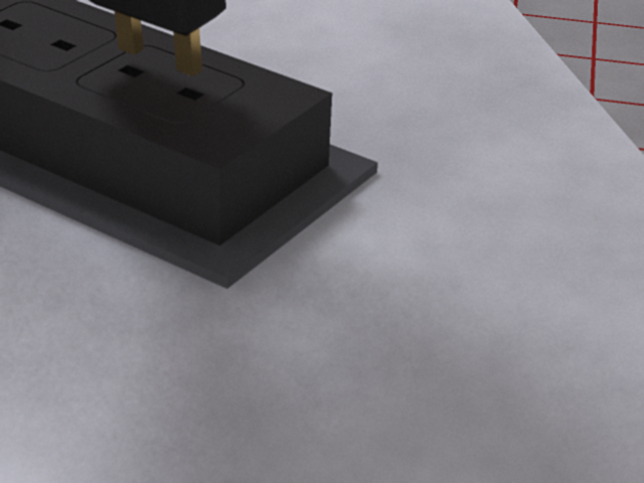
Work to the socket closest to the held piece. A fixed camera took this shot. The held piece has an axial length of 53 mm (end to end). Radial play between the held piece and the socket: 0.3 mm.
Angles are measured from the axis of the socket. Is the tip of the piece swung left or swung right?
It's swung right.
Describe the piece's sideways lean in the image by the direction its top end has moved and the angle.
Left, 3°
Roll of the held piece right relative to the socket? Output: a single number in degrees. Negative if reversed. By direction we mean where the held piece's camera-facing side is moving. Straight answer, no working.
-1
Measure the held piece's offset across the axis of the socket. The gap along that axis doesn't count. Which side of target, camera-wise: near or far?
Far.
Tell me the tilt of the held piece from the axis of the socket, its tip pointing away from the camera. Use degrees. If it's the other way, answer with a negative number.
2
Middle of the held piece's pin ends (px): (160, 61)
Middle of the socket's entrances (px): (160, 82)
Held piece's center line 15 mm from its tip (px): (155, 14)
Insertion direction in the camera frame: [-0.04, 0.82, 0.56]
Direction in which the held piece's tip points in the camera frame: [0.01, 0.80, 0.60]
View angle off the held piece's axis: 60°
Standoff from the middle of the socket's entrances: 4.6 mm
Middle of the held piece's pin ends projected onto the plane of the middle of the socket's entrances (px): (160, 75)
